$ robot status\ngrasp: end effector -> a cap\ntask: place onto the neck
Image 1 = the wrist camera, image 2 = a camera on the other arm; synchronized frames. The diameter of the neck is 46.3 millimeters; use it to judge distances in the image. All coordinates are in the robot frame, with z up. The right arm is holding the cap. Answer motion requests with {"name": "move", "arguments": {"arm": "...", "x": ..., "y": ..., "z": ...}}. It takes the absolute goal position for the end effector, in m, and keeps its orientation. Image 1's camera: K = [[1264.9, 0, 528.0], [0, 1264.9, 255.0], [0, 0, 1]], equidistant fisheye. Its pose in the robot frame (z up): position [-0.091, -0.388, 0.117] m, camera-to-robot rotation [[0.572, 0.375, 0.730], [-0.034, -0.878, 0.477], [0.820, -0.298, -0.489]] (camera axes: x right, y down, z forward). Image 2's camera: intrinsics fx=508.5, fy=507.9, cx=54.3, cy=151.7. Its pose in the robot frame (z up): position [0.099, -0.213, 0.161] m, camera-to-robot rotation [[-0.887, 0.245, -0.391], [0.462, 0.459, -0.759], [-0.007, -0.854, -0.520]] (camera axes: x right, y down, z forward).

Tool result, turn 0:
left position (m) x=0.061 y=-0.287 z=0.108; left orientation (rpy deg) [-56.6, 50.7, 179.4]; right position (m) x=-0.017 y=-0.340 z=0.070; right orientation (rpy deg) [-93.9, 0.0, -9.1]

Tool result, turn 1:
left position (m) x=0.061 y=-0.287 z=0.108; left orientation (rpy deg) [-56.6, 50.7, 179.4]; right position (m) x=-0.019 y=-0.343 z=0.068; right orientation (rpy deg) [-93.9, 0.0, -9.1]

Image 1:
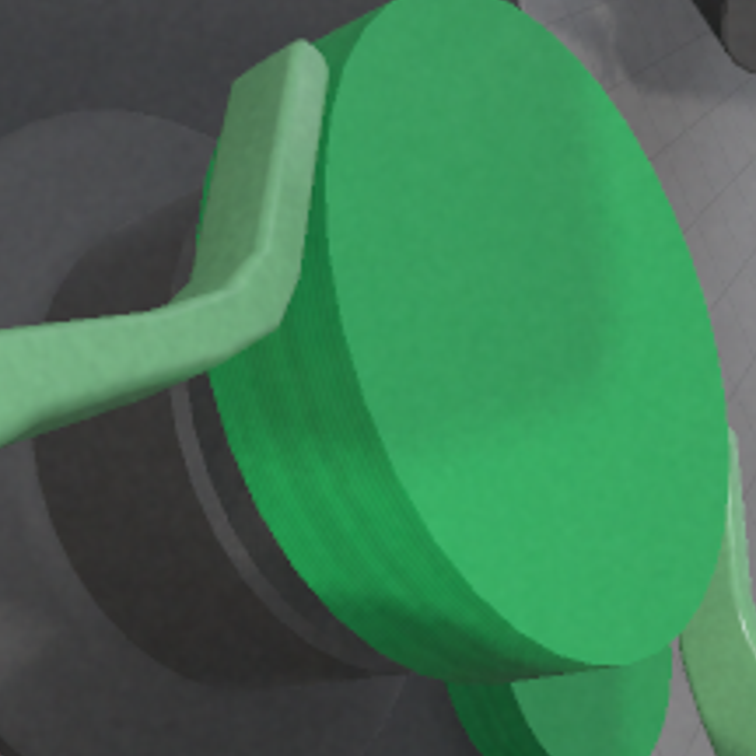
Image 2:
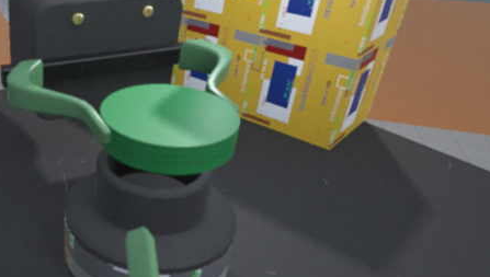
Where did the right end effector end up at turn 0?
x=-0.017 y=-0.340 z=0.070
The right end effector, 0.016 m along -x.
{"name": "move", "arguments": {"arm": "right", "x": -0.035, "y": -0.343, "z": 0.068}}
